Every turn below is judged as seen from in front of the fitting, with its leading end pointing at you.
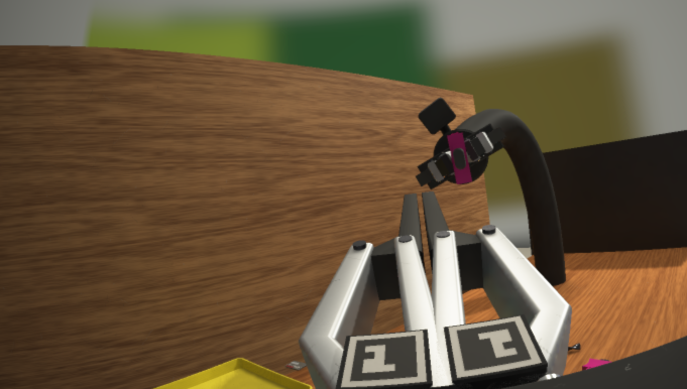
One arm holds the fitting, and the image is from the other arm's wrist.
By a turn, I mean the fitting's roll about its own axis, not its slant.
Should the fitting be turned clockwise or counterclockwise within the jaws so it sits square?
Counterclockwise
